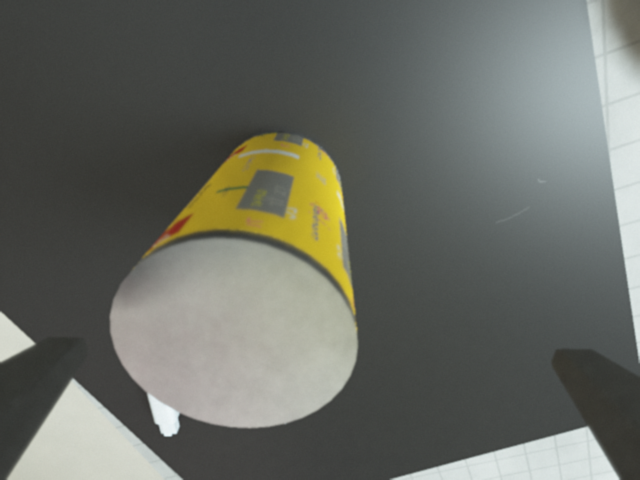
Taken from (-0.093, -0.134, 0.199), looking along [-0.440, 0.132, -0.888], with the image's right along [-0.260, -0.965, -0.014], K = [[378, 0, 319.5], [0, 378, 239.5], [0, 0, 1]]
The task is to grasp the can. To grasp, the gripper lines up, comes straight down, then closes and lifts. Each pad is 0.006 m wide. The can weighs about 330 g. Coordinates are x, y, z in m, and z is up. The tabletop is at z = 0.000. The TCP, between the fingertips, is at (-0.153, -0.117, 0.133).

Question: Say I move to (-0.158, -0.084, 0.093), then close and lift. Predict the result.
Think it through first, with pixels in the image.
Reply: Open fingertips: (73, 290) and (389, 297)
Their height above the table: 0.093 m
Way in: clear.
The fingers overlap it by 0.029 m from their tips.
Width at the pads: 0.066 m
Once gripped, the pads press on it head-on.
Weight: about 330 g
Center of mass: (266, 242), 0.003 m horizontally from the middle of where it's gripped
The pads can hold that.
Answer: It's held firmly, and lifts cleanly.
